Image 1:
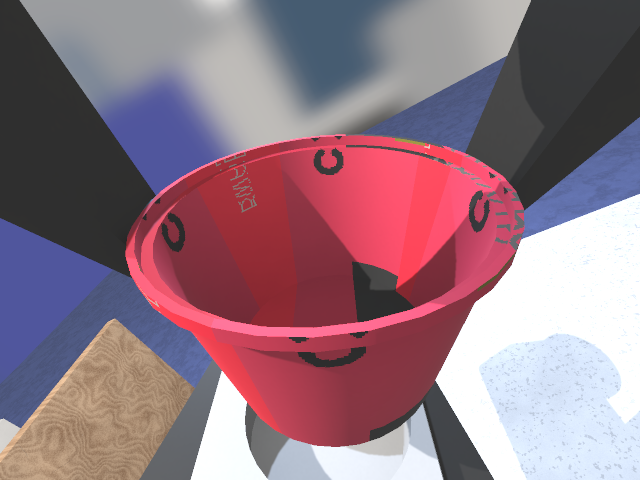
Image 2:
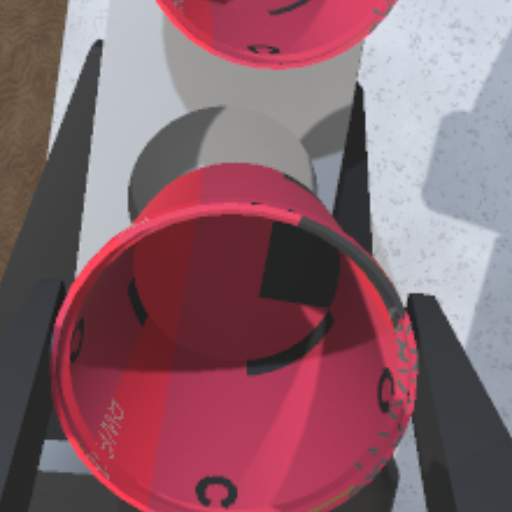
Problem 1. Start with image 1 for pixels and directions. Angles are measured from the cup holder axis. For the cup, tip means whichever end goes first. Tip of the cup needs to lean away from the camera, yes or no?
No
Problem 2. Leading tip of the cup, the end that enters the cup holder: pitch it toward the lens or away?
Toward the lens
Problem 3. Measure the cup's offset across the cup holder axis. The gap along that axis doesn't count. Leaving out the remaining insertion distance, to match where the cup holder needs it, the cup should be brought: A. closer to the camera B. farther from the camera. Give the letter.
B
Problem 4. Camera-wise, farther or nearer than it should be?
Nearer
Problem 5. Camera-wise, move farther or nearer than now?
Farther
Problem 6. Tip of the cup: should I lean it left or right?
Left.
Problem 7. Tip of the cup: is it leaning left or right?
Right.
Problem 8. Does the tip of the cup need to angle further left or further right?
Further left
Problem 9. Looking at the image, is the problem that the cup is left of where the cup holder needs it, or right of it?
It's right of it.
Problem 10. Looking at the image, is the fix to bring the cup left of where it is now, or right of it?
The fix is to bring it left.
